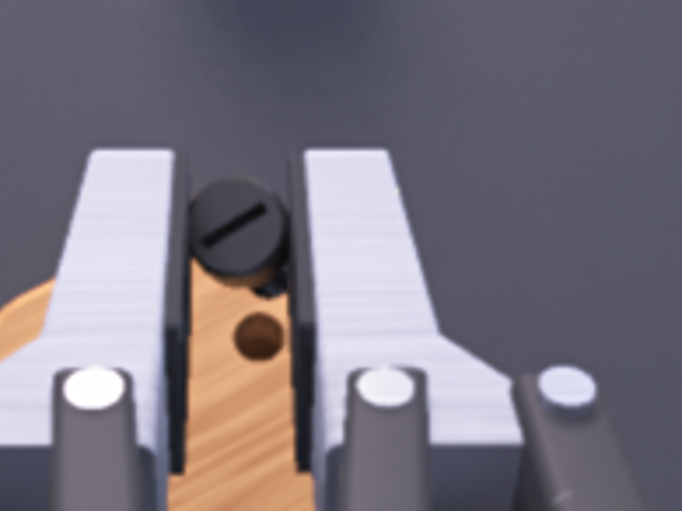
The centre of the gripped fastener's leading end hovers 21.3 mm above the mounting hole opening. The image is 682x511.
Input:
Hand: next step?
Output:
Tilt the gripped fastener's top 10° right and 6° away from the camera, pivoting on its tip. Move the gripped fastener 0.7 mm left and 1.4 mm toward the camera. Then push it straight in.
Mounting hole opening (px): [259, 337]
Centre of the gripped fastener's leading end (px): [269, 277]
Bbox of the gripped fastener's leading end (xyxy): [246, 255, 292, 300]
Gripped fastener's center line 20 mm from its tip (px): [241, 235]
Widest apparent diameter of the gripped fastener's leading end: 47 px
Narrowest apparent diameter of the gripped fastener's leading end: 45 px
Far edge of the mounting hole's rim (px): [261, 312]
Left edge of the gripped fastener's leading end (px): [246, 276]
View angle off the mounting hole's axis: 16°
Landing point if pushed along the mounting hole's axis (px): [265, 327]
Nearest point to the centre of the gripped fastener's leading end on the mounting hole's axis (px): [262, 288]
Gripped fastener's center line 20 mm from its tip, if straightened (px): [274, 219]
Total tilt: 12°
